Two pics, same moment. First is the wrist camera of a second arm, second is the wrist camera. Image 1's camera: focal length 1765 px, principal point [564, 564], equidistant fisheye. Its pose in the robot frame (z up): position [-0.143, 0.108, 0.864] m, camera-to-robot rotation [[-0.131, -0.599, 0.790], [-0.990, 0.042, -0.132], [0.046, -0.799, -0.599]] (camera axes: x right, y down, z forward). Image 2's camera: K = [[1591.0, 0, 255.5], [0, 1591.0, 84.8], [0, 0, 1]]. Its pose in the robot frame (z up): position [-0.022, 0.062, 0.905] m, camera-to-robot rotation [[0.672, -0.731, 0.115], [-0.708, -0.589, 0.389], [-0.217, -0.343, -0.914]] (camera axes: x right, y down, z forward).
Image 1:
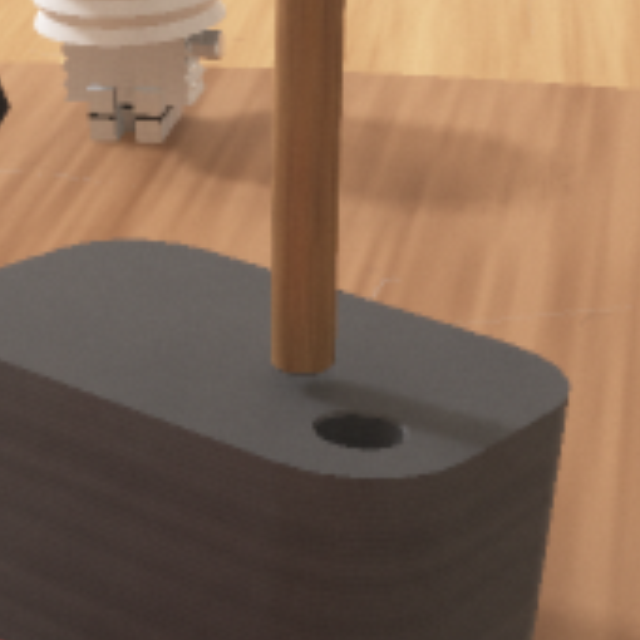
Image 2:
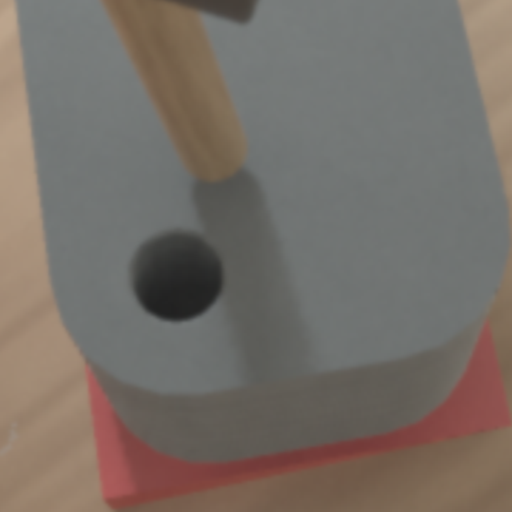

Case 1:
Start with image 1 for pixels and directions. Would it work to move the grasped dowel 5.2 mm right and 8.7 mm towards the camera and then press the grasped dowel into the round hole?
Not yet. Tilt the grasped dowel's tail end 4° right and 4° away from the camera, pivoting on its tip. Then make that move, and guide it straight in.
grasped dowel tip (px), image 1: [303, 363]
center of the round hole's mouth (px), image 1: [360, 429]
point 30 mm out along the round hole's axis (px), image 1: [399, 62]
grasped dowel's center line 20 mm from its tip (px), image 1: [306, 137]
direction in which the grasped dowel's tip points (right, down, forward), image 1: [-0.08, 0.85, 0.52]
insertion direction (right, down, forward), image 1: [-0.14, 0.88, 0.45]
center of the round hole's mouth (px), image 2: [177, 276]
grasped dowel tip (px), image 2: [213, 150]
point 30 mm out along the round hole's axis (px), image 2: [138, 141]
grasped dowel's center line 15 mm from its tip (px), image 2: [182, 77]
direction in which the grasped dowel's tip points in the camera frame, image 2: [0.13, 0.38, 0.92]
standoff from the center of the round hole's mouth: 1.8 mm
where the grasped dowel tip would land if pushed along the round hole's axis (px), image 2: [215, 157]
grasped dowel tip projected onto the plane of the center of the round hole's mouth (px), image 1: [301, 382]
